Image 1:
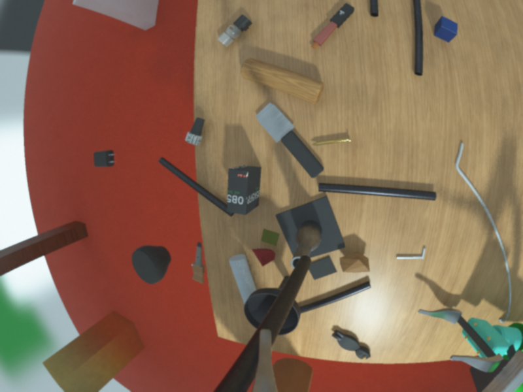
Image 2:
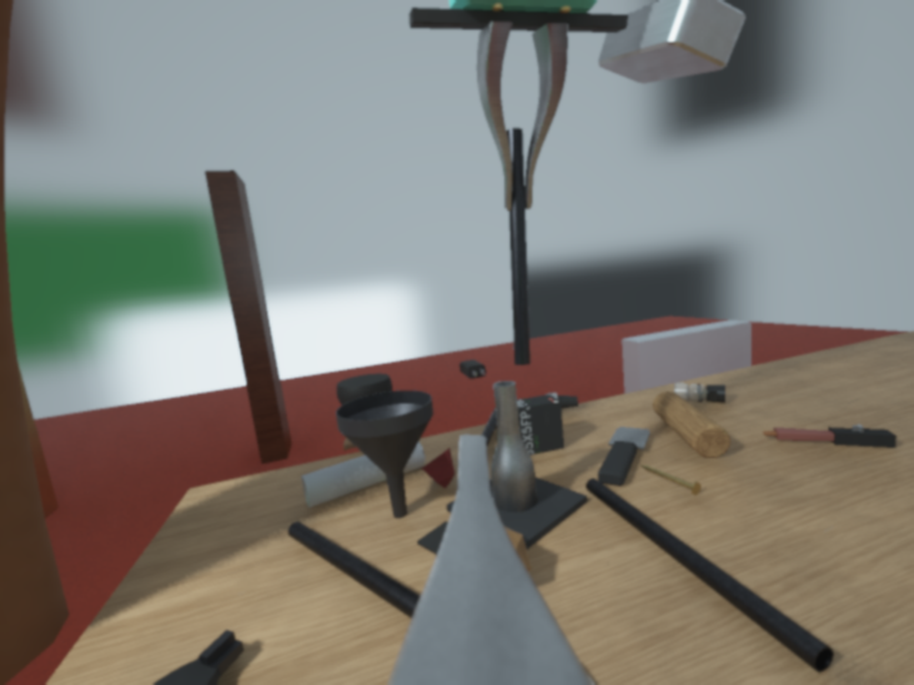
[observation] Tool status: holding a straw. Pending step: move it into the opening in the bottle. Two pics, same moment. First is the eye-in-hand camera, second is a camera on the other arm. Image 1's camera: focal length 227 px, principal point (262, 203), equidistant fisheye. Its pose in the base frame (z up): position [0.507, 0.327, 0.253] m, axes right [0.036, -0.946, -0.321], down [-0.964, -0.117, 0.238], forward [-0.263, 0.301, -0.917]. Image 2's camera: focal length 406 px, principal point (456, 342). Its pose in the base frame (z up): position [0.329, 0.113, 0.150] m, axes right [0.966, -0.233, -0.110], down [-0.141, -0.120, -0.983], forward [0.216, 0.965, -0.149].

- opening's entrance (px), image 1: (298, 263)
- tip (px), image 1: (305, 261)
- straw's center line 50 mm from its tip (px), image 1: (288, 293)
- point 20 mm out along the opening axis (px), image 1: (293, 275)
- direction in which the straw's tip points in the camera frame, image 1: [0.36, -0.16, 0.92]
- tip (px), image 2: (522, 364)
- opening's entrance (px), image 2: (504, 383)
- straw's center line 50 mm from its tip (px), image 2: (519, 281)
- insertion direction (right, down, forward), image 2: [0.11, 0.98, 0.15]
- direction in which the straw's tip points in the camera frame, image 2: [0.05, 1.00, 0.09]
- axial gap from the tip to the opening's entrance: 12 mm
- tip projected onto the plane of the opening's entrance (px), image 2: (524, 383)
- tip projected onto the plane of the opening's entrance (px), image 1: (307, 254)

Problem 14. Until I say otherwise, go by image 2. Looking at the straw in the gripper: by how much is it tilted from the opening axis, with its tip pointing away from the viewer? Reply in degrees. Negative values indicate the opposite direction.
-4

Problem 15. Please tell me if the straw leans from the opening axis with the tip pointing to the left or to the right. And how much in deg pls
left, 3°

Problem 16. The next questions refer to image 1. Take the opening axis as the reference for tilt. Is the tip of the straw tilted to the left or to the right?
The tip is tilted to the right.

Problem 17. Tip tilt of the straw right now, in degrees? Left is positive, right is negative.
-4°
